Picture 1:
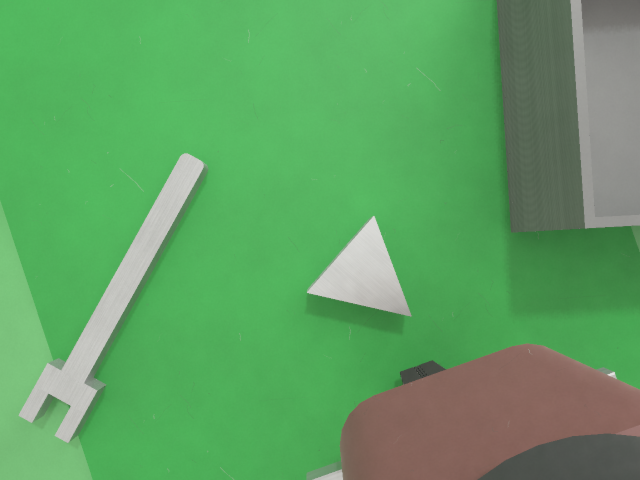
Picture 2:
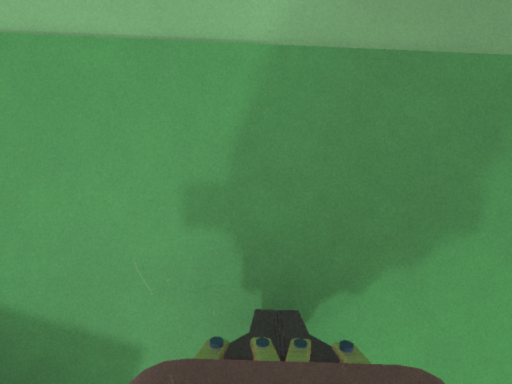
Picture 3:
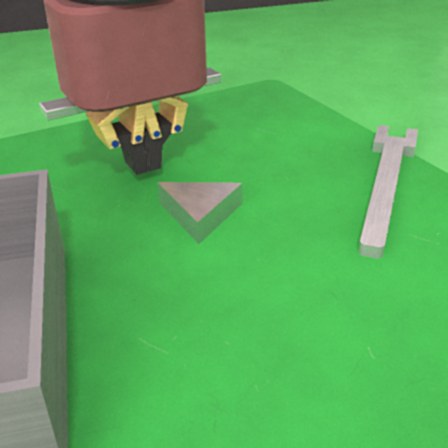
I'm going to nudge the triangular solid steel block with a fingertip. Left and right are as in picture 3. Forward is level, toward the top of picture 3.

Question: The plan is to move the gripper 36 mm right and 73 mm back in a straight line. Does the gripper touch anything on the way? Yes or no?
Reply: Yes
